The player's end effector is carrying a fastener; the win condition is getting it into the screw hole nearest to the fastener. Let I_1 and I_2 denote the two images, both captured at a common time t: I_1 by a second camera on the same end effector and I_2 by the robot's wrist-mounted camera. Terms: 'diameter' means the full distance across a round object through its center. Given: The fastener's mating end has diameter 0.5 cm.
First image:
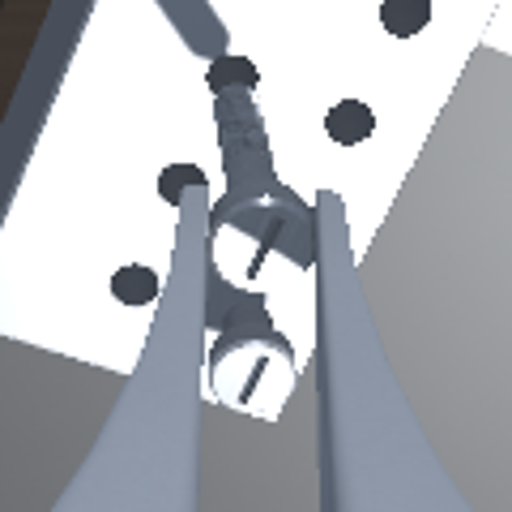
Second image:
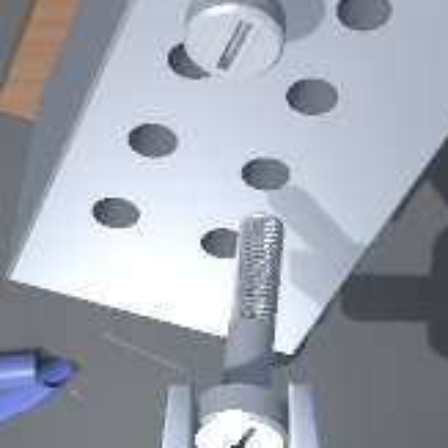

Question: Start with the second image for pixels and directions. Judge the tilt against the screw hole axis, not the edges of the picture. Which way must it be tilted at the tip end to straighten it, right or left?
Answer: left

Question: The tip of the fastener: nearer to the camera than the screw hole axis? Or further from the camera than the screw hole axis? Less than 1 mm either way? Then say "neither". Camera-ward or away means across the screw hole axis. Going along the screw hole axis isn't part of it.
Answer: neither

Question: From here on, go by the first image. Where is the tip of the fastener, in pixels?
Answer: (236, 105)

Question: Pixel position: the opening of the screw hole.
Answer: (232, 77)

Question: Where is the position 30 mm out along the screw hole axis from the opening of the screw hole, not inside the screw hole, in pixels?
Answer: (247, 227)

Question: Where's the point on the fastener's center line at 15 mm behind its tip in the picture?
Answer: (250, 179)

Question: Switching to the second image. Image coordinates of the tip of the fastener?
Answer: (262, 226)

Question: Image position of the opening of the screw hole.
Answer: (265, 174)

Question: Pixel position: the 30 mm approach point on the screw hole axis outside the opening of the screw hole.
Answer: (253, 401)

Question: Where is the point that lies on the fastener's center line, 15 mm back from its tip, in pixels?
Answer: (250, 339)

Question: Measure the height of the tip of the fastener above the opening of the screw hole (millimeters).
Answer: 7

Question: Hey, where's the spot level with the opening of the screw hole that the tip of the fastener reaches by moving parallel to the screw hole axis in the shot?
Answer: (264, 177)

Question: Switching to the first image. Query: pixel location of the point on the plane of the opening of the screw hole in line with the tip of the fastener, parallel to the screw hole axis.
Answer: (233, 73)
